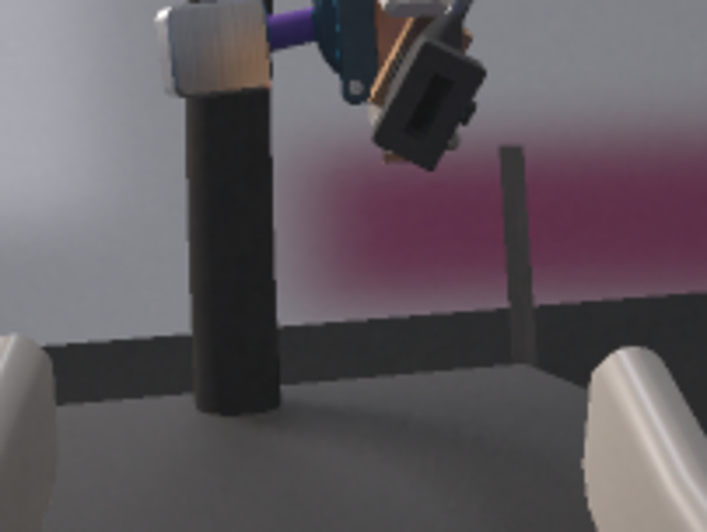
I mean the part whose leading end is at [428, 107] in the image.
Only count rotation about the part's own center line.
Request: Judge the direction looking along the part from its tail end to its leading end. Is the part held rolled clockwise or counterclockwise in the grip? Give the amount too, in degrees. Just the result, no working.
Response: counterclockwise, 30.7°
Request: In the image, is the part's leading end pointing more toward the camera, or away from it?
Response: toward
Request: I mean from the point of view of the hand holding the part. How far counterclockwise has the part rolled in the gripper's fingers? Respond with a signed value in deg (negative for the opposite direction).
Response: 30.7
